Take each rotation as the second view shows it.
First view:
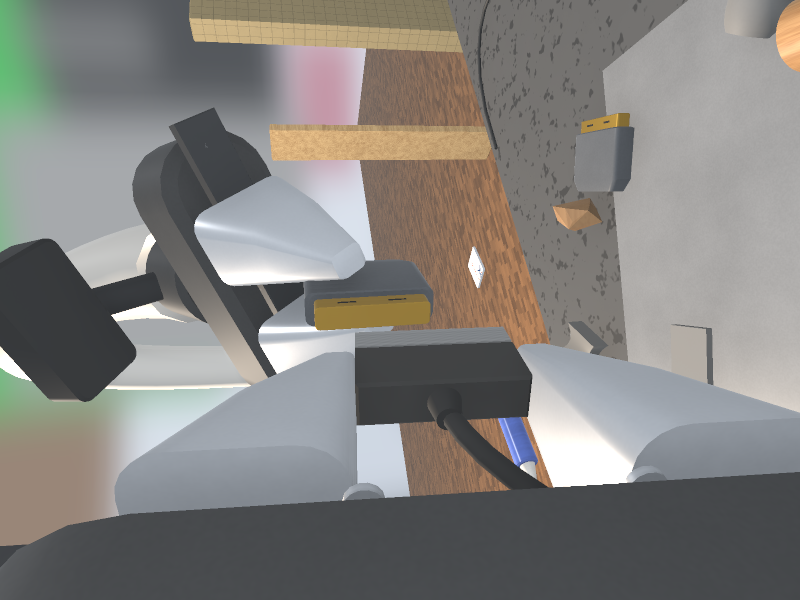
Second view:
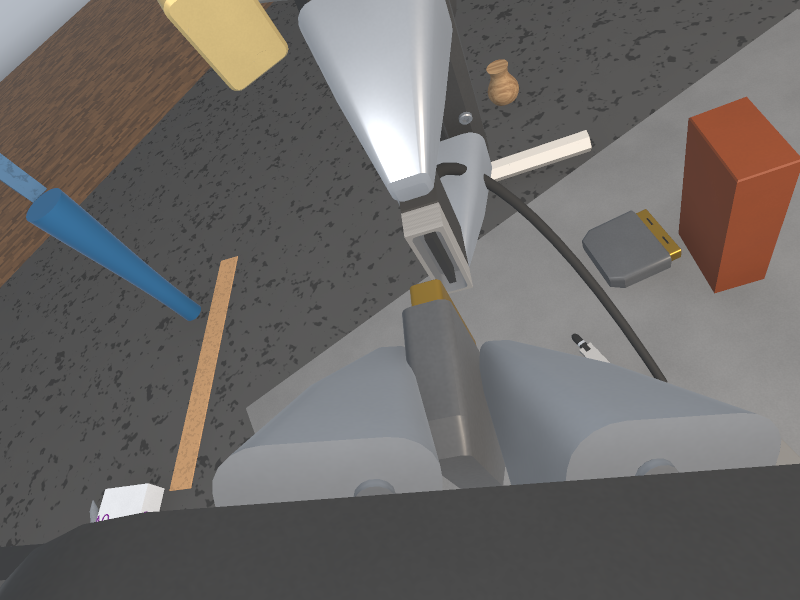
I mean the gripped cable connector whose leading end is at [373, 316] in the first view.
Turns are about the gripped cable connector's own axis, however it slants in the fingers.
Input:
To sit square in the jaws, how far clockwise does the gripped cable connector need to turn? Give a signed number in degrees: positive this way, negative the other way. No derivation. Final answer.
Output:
22
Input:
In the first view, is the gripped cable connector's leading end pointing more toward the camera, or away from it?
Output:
Toward
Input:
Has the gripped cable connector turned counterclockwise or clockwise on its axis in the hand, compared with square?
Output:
Counterclockwise
